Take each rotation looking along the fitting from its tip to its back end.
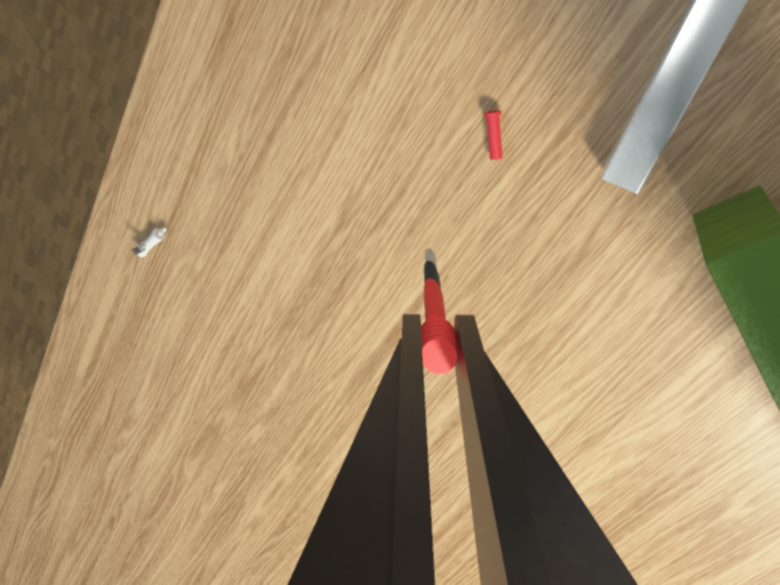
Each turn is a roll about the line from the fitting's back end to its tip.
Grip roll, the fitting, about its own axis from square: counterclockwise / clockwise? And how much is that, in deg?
clockwise, 15°

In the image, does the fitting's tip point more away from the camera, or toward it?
away
